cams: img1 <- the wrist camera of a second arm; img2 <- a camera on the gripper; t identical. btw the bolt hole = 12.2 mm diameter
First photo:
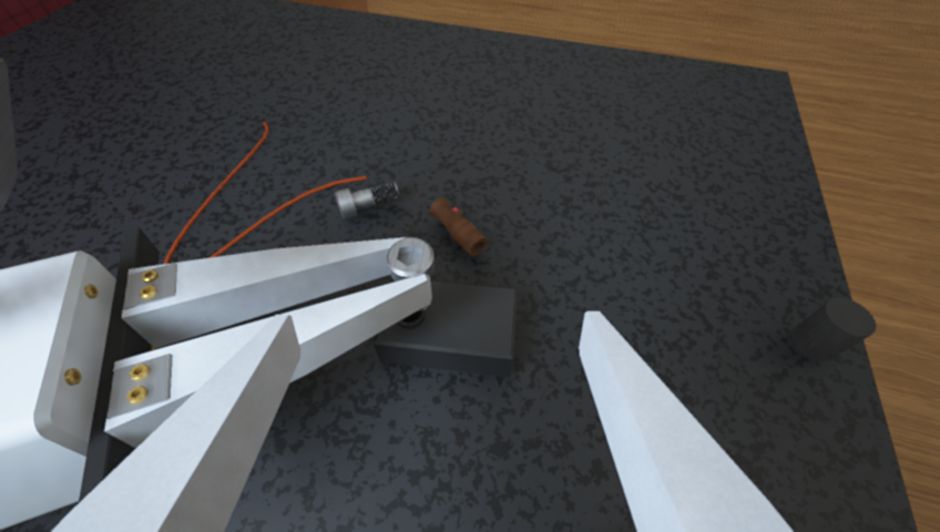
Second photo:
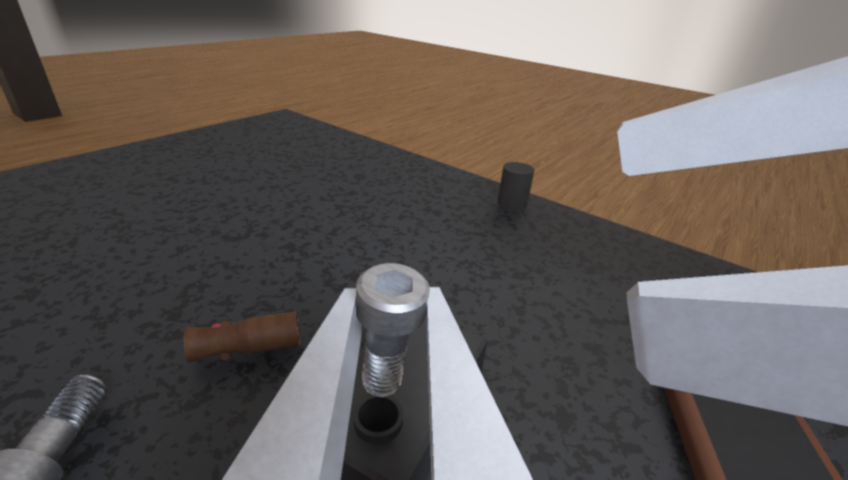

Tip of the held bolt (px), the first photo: (419, 300)
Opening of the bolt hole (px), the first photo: (409, 311)
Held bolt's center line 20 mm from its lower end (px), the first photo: (414, 278)
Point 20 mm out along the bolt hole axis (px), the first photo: (404, 288)
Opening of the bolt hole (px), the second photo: (378, 413)
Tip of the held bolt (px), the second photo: (381, 381)
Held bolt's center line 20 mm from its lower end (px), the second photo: (387, 335)
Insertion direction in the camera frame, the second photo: [-0.06, 0.84, 0.53]
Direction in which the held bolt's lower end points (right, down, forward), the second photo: [-0.14, 0.82, 0.56]
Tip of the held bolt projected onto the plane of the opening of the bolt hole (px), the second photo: (381, 398)
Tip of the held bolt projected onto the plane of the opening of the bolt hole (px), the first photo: (420, 308)
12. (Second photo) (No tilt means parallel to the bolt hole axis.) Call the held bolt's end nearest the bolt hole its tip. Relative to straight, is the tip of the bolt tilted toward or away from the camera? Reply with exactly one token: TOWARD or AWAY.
AWAY
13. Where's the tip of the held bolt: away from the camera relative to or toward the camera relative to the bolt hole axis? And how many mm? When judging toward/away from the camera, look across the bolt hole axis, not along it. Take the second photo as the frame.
Away, 5.6 mm
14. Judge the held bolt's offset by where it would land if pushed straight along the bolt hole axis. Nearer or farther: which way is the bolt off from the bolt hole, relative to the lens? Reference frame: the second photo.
Farther
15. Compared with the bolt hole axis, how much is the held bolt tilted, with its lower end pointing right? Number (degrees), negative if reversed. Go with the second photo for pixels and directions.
-4.3
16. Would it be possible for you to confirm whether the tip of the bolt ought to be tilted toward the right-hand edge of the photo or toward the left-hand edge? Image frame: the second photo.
It ought to be tilted toward the right-hand edge.
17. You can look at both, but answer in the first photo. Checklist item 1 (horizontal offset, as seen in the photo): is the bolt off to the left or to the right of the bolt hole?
Right
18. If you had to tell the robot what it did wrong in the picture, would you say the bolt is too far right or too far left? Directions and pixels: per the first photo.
I'd say it's too far right.
